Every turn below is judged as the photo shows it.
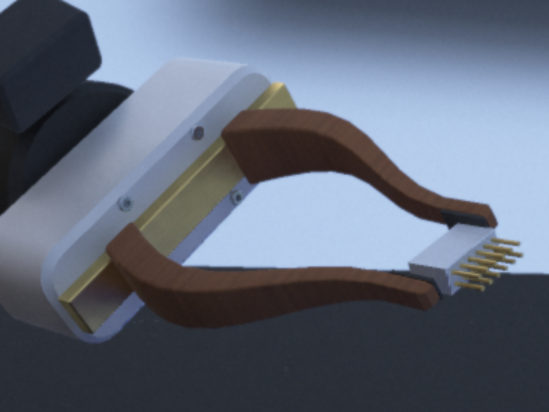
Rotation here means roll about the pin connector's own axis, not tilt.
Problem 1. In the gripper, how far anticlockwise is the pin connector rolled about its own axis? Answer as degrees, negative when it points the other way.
-14
